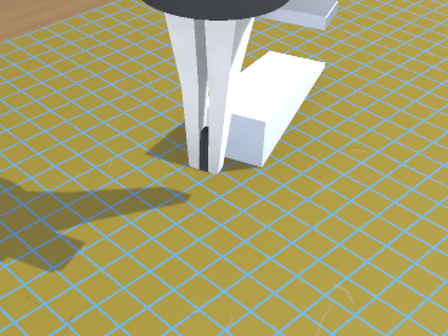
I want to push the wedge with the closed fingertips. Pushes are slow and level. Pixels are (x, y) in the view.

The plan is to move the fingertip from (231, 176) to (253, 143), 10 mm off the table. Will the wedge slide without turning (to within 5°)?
Yes
